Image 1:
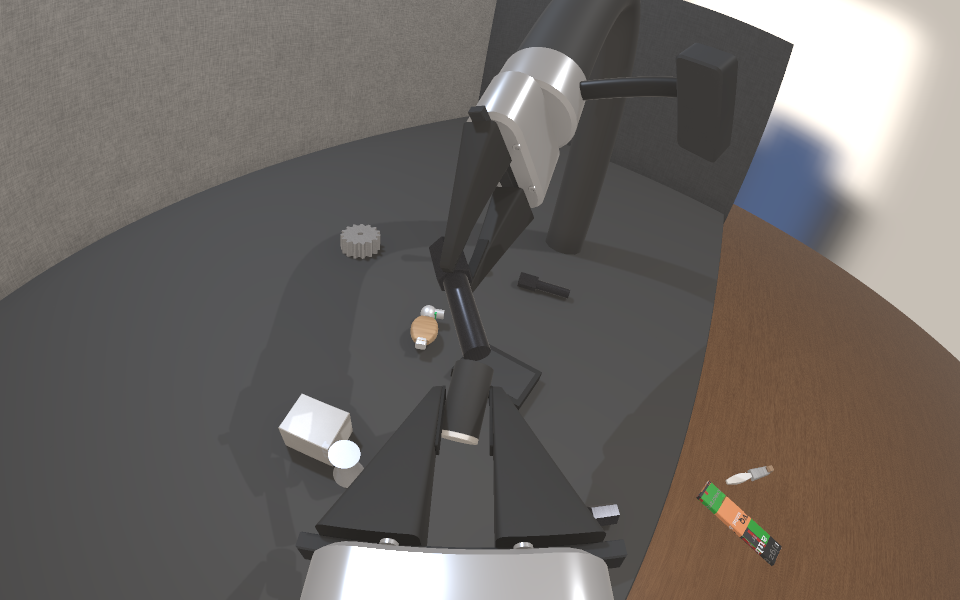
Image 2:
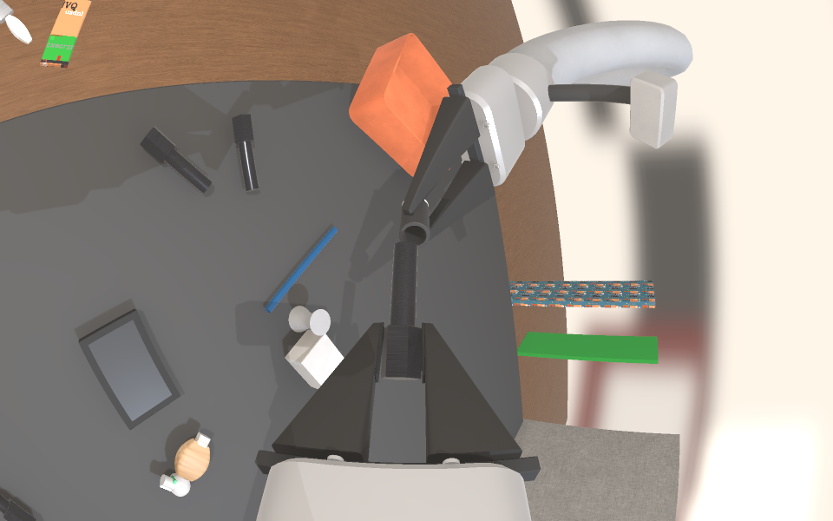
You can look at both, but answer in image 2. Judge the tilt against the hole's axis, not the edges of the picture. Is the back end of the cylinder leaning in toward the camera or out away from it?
away

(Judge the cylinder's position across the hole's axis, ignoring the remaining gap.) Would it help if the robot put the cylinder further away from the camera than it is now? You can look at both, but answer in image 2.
No

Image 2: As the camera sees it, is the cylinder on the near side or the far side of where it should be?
the far side

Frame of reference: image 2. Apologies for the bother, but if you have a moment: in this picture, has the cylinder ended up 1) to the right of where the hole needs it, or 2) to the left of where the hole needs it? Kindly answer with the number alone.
2

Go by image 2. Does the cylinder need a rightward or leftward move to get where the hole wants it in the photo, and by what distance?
Rightward, 4 mm

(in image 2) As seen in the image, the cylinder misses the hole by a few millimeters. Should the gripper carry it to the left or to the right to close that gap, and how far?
To the right, 4 mm
